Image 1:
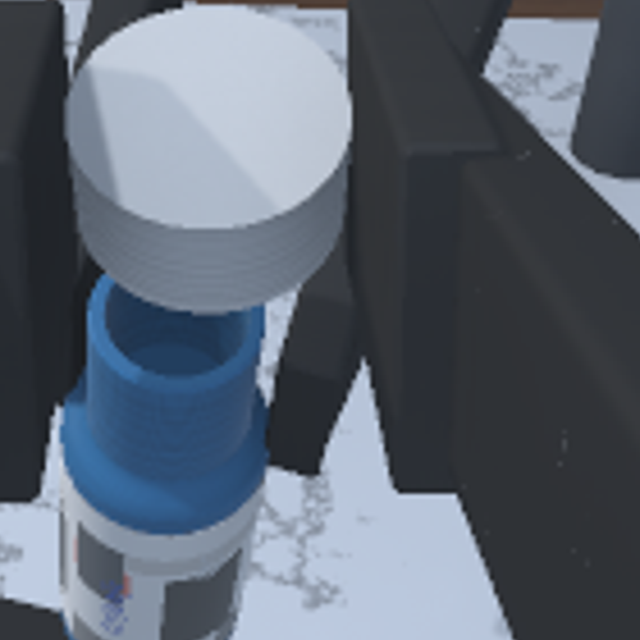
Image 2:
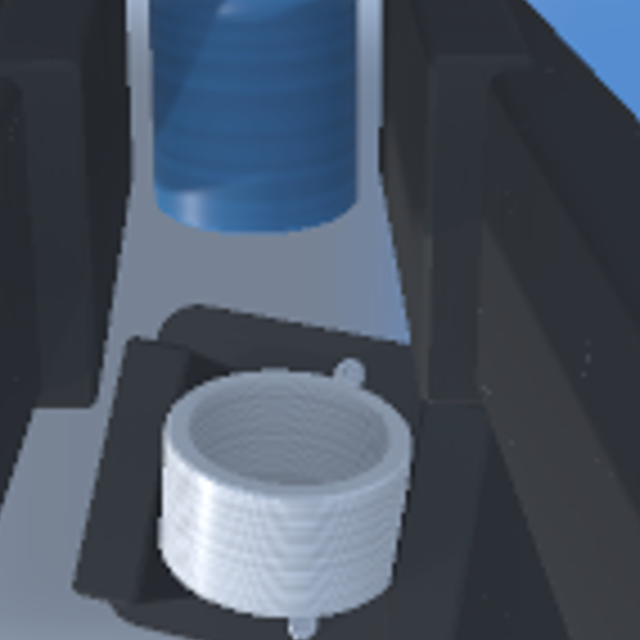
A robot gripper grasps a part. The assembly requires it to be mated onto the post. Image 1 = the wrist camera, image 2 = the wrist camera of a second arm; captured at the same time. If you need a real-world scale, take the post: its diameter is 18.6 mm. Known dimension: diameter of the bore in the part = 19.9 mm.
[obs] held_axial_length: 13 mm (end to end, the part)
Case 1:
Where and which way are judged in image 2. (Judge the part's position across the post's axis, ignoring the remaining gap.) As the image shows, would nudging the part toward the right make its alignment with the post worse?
Yes
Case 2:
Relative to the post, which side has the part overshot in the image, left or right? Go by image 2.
Right
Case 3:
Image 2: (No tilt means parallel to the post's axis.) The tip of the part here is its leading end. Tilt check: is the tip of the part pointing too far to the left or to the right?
right
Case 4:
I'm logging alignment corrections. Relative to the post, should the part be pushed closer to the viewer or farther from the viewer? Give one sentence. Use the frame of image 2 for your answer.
It should be pushed closer to the viewer.
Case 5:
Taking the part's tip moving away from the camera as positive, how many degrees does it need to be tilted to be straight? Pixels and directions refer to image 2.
2°
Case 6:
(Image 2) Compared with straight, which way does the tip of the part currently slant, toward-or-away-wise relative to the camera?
Toward the camera
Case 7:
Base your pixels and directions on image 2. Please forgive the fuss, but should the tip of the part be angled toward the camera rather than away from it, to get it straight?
No
